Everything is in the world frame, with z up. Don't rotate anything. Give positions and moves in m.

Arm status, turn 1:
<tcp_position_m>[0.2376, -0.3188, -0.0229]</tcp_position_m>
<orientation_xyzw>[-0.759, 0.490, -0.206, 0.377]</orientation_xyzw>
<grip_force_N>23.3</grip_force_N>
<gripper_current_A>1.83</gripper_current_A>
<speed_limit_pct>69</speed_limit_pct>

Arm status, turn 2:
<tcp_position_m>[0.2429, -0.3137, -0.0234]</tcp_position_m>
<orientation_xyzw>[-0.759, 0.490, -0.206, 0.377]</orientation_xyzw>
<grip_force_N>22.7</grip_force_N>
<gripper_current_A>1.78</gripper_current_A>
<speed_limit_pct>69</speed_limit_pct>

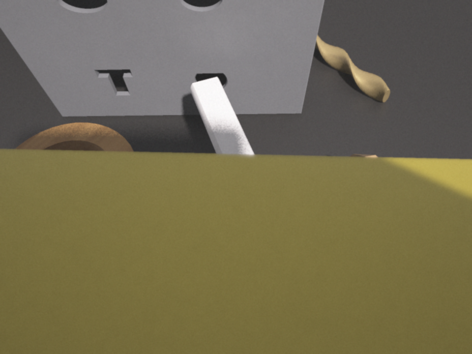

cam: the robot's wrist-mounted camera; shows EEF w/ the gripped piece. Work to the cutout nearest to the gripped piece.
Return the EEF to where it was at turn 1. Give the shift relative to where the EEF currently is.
[-0.0053, -0.0051, 0.0005]
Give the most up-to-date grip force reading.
22.7 N
